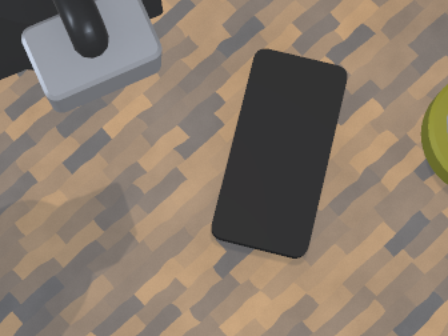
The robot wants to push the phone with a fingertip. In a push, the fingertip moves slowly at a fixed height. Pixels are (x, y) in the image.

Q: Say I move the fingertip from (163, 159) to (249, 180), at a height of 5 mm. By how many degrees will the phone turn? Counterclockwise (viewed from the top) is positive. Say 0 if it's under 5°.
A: 16
